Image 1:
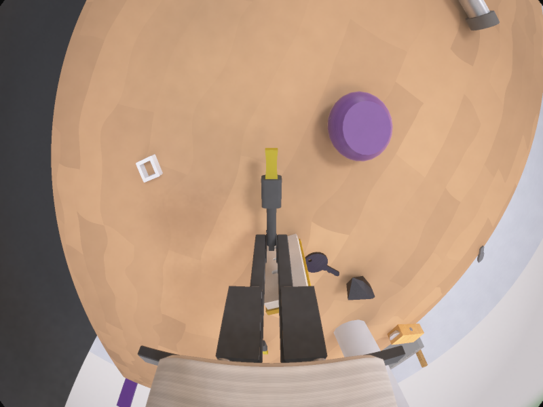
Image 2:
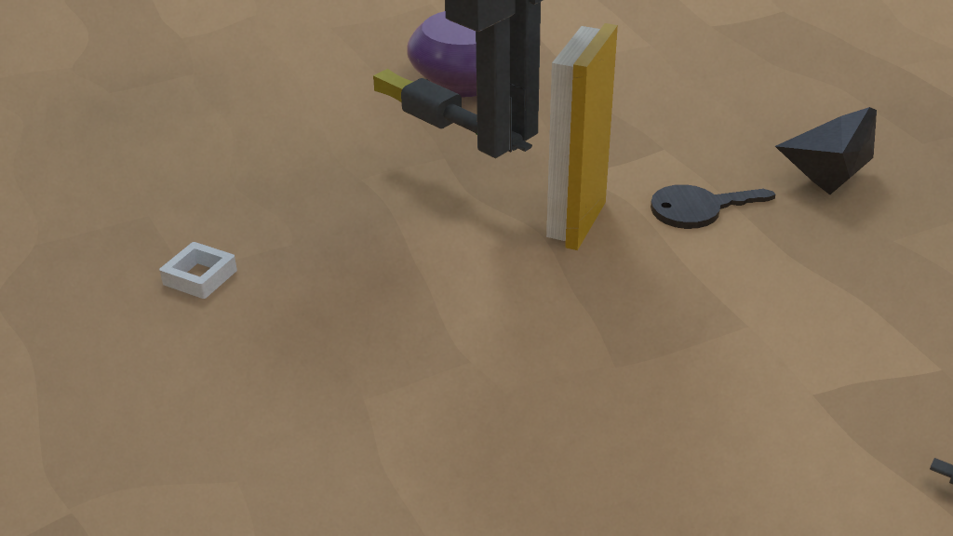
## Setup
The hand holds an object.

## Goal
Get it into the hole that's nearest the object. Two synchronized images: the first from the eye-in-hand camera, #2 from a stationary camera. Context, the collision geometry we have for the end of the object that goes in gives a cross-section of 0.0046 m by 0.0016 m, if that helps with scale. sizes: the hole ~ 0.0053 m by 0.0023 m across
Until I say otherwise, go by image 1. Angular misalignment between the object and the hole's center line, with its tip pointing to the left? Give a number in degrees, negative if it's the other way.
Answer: 20
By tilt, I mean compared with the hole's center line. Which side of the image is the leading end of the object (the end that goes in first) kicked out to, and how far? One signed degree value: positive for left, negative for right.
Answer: 20°
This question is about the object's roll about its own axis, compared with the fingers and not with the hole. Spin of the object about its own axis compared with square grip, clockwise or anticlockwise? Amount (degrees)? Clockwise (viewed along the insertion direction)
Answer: Unclear from this view: probably between 32° clockwise and 10° anticlockwise. A closer look or another angle would help.
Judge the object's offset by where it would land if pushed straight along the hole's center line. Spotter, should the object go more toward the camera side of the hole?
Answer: No
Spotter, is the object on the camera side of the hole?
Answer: Yes
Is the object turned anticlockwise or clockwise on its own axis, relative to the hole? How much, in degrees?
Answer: Unclear from this view: somewhere between 11° clockwise and 31° anticlockwise. A closer look or another angle would help.
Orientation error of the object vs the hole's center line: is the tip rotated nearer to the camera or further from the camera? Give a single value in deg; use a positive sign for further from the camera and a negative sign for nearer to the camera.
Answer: 6
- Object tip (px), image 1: x=271, y=250
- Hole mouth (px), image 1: x=276, y=258
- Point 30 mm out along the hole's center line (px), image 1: x=263, y=230
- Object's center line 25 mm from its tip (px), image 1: x=271, y=223
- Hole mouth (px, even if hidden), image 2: x=558, y=161
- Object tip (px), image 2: x=528, y=148
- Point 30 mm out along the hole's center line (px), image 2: x=482, y=145
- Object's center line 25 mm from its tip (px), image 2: x=478, y=125
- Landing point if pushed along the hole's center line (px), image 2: x=558, y=154
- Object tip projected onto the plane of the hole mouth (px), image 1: x=276, y=260
